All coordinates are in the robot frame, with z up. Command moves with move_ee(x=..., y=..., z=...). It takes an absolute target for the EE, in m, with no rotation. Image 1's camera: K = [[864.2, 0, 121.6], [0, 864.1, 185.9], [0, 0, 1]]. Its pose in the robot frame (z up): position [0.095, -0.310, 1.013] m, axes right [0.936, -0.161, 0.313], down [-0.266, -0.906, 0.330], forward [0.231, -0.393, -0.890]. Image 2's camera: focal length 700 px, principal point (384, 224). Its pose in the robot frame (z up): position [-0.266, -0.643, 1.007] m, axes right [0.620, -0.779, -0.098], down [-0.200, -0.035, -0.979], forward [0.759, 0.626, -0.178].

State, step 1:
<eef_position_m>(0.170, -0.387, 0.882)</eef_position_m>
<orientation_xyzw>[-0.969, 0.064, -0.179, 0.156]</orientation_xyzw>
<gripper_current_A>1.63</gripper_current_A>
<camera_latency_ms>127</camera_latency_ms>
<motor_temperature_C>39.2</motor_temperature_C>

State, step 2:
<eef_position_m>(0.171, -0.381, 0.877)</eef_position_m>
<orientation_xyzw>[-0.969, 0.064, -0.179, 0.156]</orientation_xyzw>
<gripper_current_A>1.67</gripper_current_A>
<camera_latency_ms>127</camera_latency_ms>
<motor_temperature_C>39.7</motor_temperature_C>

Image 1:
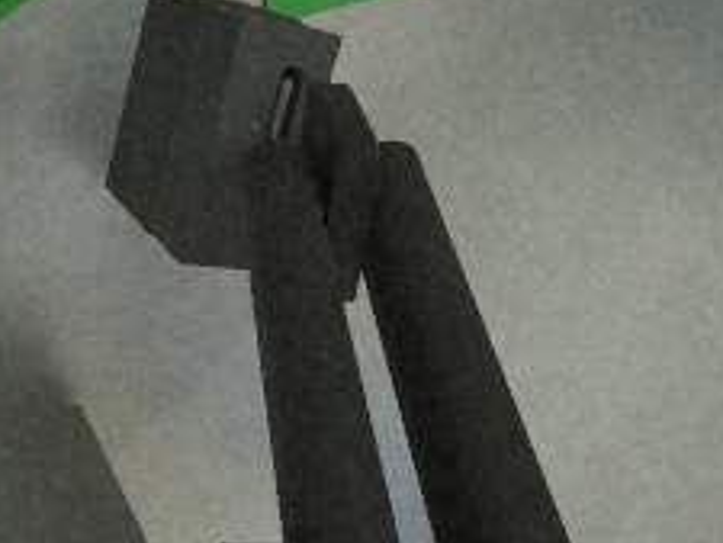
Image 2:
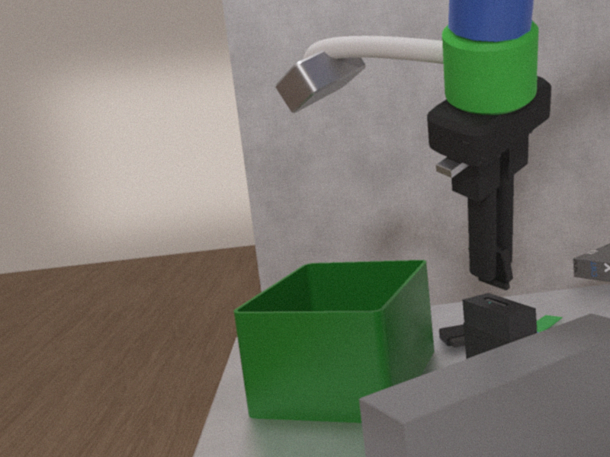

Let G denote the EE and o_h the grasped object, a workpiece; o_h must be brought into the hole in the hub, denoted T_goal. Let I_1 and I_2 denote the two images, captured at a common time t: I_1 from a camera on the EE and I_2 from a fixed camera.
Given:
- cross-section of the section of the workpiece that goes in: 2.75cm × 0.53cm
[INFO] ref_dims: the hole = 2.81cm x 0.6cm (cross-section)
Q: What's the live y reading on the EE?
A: -0.381
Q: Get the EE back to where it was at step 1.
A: move_ee(x=0.170, y=-0.387, z=0.882)
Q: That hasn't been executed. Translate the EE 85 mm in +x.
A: move_ee(x=0.256, y=-0.381, z=0.877)
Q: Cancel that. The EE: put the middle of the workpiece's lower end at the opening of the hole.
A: move_ee(x=0.170, y=-0.382, z=0.864)
